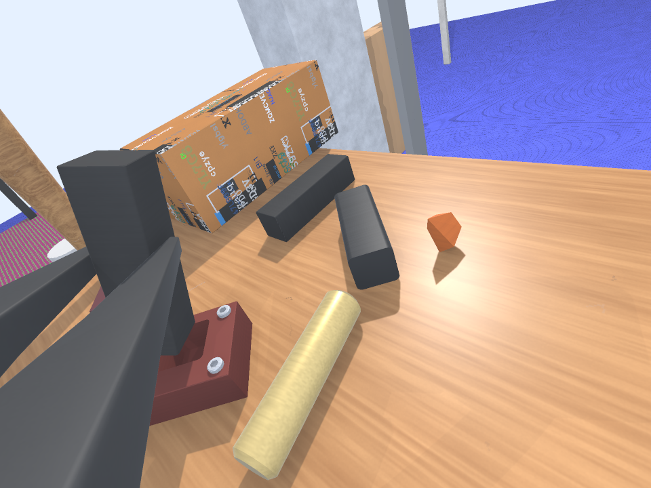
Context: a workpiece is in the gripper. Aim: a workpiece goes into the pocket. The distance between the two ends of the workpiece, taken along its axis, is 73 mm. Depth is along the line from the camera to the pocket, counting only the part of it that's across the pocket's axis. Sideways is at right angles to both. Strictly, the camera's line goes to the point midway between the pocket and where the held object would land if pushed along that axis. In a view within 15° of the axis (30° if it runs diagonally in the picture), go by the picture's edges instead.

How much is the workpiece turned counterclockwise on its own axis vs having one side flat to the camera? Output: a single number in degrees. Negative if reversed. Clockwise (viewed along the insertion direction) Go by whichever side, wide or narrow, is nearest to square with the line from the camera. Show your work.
Across its bottom, its midline runs from (138, 337) to (187, 337)
Square to the camera, that would run from (135, 347) to (188, 328)
So it's rolled about 32° clockwise
Answer: -32
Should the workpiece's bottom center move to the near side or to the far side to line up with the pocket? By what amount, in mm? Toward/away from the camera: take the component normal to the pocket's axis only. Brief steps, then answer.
Bottom at (163, 337), pocket at (183, 344)
Gap along the axis ≈ 13.1 mm
Pushed straight in, it lands at (180, 355)
Its miss has a component of 6.2 px to the near side
Scale that way ≈ 1.42 px/mm
Offset = 6.2 / 1.42 = 4.4 mm
Answer: far side, 4.4 mm
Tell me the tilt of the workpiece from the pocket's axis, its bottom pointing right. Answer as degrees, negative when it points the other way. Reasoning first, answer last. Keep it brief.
Bottom at (163, 337)
50 mm back along its center line: (129, 225)
If it were straight, that would be at (74, 245)
The difference has a component of 54.5 px right
At about 3.34 px/mm, that's 54.5 / 3.34 = 16.3 mm
Its tail end leans asin(16.3 / 50) = 19° that way, so its bottom points left
Answer: -19
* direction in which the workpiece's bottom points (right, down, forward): [0.01, 0.88, 0.47]
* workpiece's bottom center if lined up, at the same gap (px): (166, 326)
